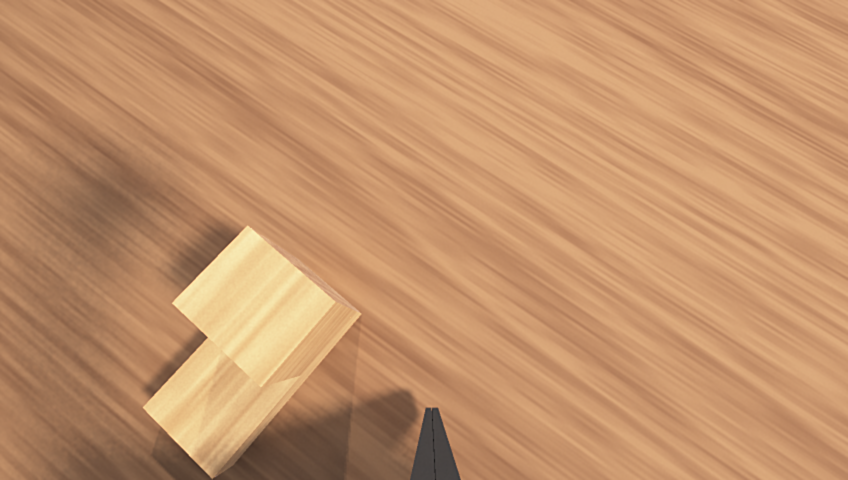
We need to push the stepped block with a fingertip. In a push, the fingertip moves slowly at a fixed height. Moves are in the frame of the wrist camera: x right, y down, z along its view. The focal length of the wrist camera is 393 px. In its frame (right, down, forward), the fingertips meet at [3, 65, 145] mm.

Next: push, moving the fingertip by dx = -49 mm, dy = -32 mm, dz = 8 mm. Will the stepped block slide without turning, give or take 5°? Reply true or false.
false

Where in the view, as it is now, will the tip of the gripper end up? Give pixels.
[306, 326]

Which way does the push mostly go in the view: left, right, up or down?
left

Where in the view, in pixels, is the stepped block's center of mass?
[268, 334]

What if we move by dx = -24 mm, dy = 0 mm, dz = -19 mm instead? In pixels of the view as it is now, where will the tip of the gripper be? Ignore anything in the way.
[357, 442]

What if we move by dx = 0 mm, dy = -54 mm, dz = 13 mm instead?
[431, 268]
